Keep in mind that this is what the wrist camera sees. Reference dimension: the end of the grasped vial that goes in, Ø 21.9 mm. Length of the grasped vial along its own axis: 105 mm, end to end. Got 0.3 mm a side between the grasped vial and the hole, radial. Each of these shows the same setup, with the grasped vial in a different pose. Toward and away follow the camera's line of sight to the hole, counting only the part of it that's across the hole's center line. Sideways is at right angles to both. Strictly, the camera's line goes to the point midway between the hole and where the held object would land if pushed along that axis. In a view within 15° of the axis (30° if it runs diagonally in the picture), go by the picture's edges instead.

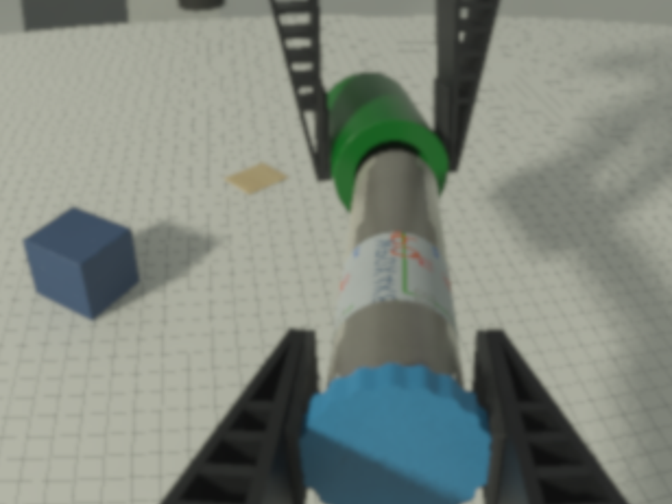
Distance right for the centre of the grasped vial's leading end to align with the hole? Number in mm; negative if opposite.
0.6
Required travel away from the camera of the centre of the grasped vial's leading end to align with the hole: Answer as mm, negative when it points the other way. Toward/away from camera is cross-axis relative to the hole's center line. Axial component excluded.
4.3
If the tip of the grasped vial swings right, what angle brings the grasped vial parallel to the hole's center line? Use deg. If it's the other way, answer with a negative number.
-8
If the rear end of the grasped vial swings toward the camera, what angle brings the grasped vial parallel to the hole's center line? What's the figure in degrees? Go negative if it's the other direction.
-8
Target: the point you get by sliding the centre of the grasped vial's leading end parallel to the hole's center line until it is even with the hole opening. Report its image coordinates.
[384, 163]
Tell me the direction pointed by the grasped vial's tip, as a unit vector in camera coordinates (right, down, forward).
[0.02, -0.40, 0.91]

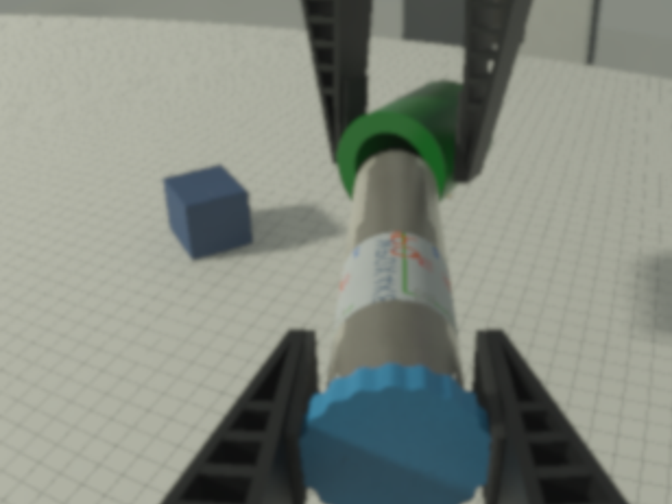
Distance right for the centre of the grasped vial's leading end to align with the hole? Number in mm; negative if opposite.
-7.8
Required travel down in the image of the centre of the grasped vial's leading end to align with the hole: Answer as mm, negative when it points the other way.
-0.2
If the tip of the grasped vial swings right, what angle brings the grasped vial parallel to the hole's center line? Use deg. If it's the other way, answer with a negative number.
23
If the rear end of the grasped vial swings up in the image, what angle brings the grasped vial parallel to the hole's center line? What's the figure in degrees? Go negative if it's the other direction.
1
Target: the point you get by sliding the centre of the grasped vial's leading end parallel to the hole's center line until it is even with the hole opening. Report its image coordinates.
[414, 173]
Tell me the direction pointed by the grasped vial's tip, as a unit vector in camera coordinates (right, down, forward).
[0.02, -0.40, 0.91]

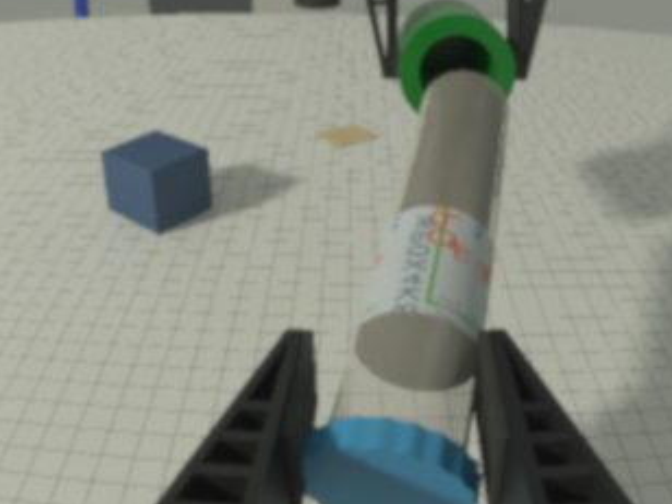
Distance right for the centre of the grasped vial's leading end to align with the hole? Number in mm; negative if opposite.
0.2
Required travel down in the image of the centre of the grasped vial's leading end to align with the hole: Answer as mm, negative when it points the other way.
-2.8
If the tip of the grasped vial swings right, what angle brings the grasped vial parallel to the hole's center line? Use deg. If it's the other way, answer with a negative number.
-10
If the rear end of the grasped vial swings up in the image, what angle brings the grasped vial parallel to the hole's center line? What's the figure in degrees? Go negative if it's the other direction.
18
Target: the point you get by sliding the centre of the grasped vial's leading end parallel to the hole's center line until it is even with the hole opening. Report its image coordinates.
[456, 82]
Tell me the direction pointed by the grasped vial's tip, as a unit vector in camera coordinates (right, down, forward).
[0.20, -0.66, 0.73]

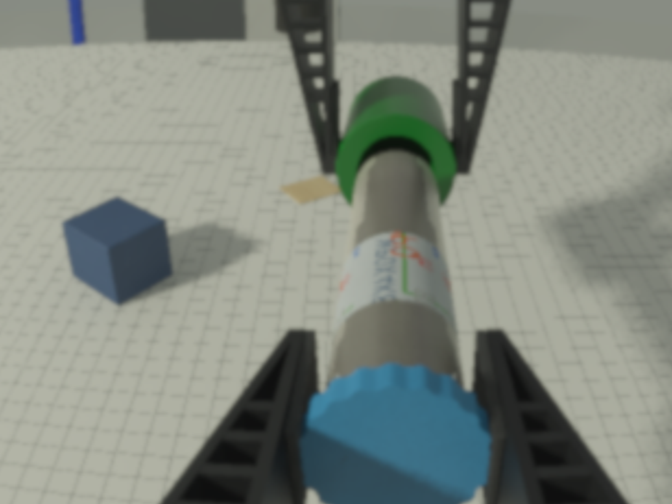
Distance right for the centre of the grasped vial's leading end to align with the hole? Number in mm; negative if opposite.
0.0
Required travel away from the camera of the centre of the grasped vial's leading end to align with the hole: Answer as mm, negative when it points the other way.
0.0
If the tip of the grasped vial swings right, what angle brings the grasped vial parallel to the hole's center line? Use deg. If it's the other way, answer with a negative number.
0
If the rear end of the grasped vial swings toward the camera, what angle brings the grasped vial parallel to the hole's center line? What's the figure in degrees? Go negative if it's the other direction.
0
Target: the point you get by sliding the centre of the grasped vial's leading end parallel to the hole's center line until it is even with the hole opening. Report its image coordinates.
[395, 172]
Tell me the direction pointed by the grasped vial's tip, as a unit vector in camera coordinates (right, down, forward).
[0.02, -0.40, 0.91]

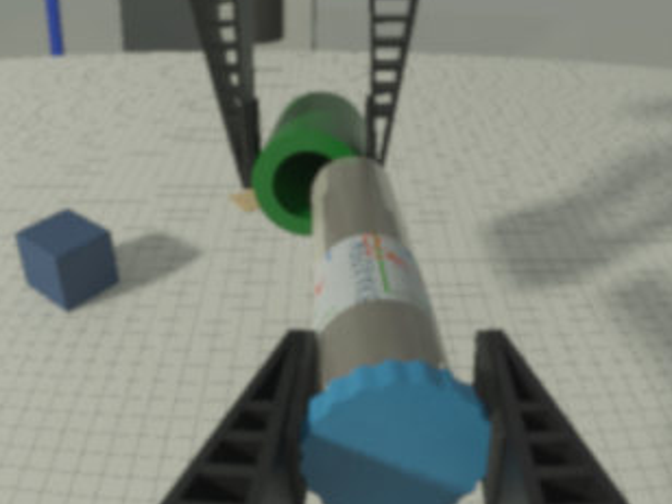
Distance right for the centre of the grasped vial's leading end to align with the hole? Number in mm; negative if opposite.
-12.9
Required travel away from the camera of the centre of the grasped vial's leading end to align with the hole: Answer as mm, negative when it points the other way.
8.4
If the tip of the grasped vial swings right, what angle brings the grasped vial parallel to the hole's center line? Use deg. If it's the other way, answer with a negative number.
5
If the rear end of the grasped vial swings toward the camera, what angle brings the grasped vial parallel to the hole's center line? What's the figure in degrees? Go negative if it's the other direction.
-2
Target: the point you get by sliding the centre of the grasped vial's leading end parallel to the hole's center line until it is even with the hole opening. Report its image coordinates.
[355, 166]
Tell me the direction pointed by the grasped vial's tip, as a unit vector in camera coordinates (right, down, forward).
[-0.09, -0.39, 0.92]

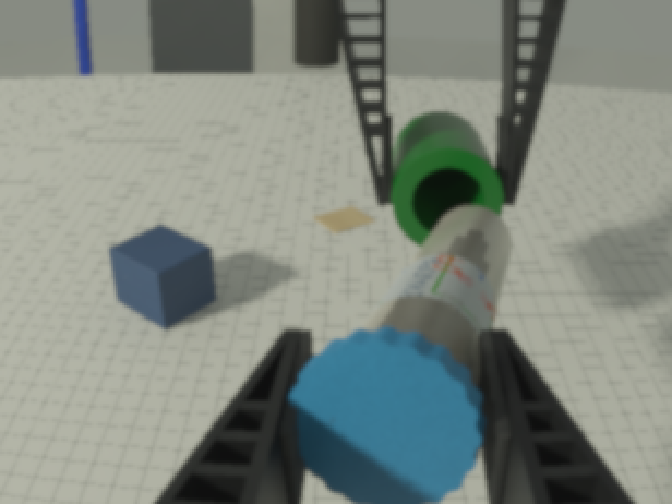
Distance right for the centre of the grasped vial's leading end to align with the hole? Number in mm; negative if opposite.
-4.2
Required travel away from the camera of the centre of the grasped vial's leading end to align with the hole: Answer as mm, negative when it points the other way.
-4.0
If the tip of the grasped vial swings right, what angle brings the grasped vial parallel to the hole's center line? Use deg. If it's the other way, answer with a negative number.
-10
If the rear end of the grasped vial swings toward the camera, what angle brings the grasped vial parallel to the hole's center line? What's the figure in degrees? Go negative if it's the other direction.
-11
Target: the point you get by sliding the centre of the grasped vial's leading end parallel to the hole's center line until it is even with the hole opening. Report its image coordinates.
[464, 211]
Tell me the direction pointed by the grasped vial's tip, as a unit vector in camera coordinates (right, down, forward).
[0.24, -0.22, 0.95]
